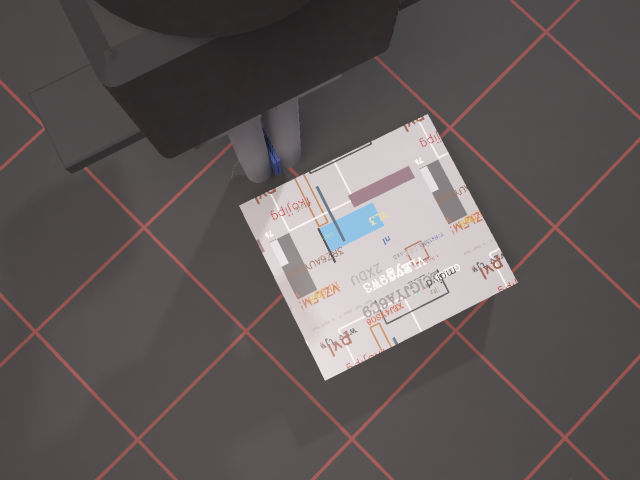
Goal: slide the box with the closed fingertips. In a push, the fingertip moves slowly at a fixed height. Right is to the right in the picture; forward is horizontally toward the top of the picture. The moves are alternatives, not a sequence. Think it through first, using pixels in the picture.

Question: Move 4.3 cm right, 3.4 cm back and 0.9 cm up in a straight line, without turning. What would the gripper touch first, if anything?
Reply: Path of the gripper's tip: (269, 154) to (382, 237)
Height above the table: 1.3 cm to 2.2 cm
After 0.9 cm, a finger hits the box at (279, 186).
Answer: The box

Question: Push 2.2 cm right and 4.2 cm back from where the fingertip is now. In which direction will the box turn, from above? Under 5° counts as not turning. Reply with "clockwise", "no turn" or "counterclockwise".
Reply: Center of mass: (374, 248)
Path: (269, 154) to (325, 261)
Looking along the push, its line passes 1.9 cm right of the center of mass.
Pushing on the right turns it counterclockwise.
Answer: counterclockwise

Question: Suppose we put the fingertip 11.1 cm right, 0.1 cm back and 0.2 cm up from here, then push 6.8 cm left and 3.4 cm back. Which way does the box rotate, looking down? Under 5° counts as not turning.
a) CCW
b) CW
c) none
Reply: Center of mass: (374, 248)
Path: (550, 157) to (377, 243)
Looking along the push, its line passes 0.1 cm right of the center of mass.
That leaves almost no lever to turn it.
Answer: c

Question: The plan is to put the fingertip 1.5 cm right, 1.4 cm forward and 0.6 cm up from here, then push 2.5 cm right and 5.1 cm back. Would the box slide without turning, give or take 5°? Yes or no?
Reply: Center of mass: (374, 248)
Path: (306, 116) to (373, 245)
The line of the push goes through the center of mass.
That leaves almost no lever to turn it.
Answer: Yes

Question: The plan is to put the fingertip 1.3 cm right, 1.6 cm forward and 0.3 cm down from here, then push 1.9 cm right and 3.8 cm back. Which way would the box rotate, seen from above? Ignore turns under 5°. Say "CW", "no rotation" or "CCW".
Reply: Center of mass: (374, 248)
Path: (301, 117) to (349, 210)
Looking along the push, its line passes 0.1 cm right of the center of mass.
That leaves almost no lever to turn it.
Answer: no rotation

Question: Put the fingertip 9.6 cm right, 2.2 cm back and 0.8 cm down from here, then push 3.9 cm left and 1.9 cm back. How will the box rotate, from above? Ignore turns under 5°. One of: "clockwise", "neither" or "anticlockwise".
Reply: Center of mass: (374, 248)
Path: (508, 213) to (412, 261)
Looking along the push, its line passes 1.1 cm left of the center of mass.
Pushing on the left turns it clockwise.
Answer: clockwise

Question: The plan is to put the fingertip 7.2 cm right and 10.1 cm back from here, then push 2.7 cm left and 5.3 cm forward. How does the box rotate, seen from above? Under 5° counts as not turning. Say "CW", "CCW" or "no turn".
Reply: Center of mass: (374, 248)
Path: (457, 415) to (385, 274)
The line of the push goes through the center of mass.
That leaves almost no lever to turn it.
Answer: no turn
